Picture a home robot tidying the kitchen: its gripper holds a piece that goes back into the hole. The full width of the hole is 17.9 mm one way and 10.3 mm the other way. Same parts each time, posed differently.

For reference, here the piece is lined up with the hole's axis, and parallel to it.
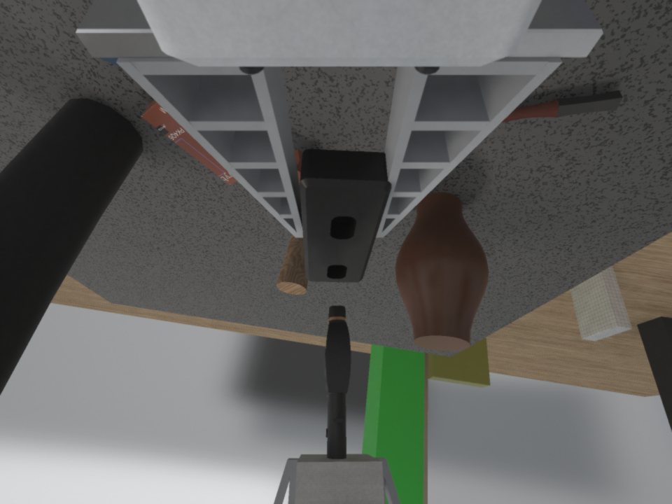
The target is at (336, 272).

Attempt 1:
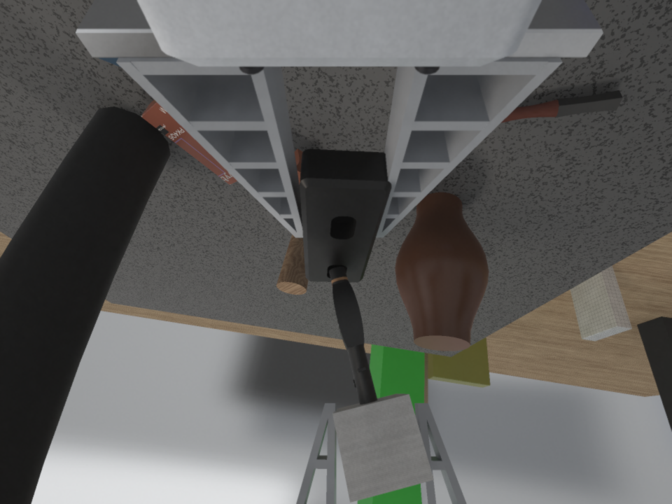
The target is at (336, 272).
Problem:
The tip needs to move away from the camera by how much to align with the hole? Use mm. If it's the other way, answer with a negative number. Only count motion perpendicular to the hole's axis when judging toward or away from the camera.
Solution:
5
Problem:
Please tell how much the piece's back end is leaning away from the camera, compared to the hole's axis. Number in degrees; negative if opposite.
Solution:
4.6

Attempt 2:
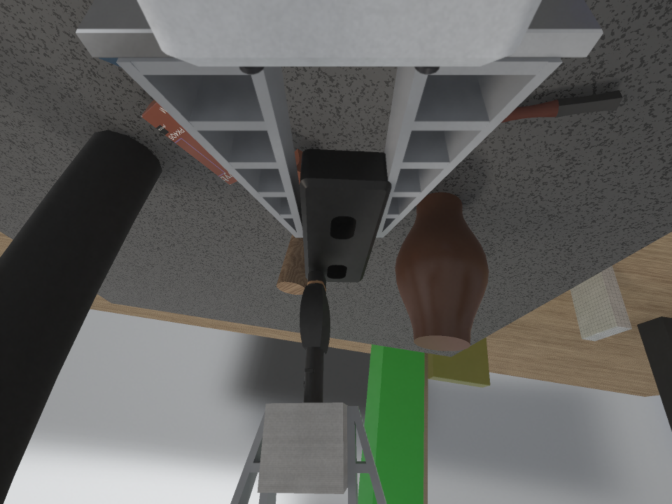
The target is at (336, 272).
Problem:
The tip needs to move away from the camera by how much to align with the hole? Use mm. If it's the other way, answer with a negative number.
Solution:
-2
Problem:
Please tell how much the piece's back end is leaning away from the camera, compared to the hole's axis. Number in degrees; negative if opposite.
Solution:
0.0

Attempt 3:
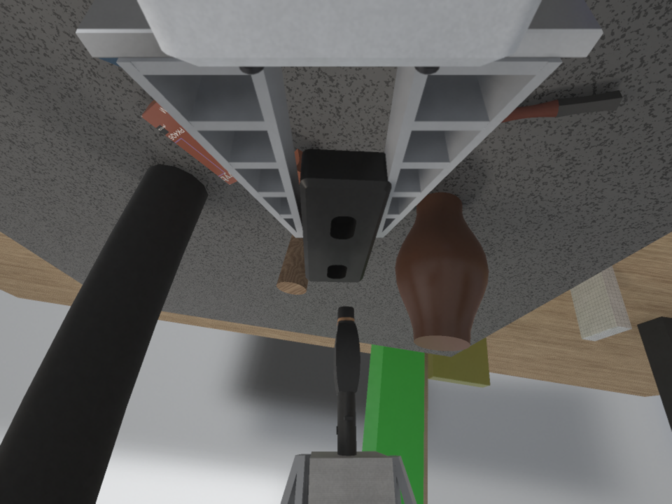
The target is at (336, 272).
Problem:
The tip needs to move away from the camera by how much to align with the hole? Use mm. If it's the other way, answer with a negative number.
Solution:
-4
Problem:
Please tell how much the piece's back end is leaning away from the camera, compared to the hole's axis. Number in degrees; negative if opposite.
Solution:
0.0

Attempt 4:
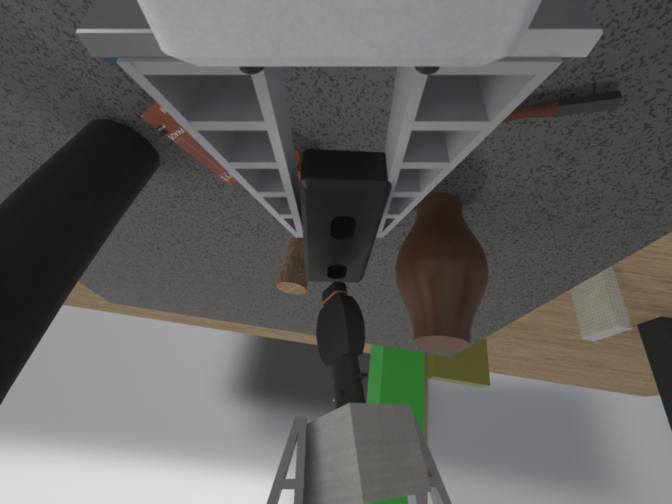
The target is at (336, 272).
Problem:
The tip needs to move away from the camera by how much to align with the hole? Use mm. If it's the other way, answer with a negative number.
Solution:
-4
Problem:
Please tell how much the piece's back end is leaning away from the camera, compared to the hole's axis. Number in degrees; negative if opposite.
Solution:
-9.5

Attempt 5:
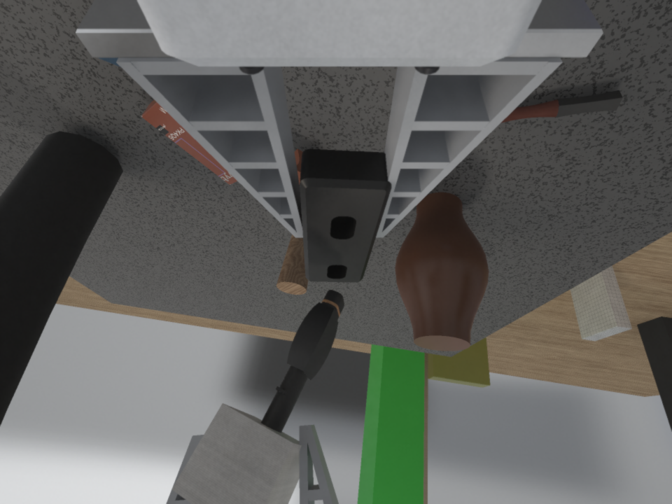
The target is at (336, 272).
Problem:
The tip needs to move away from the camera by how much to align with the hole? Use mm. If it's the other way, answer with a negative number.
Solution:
5
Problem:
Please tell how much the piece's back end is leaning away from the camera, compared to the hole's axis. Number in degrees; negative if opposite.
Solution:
-2.2

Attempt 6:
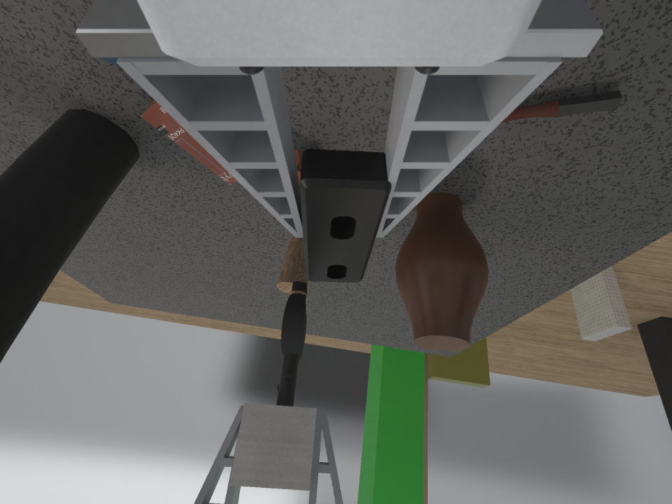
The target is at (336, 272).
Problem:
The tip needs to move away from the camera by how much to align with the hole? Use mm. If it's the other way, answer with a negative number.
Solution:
-16
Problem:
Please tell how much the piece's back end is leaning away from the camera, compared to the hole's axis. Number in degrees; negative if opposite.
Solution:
-0.1
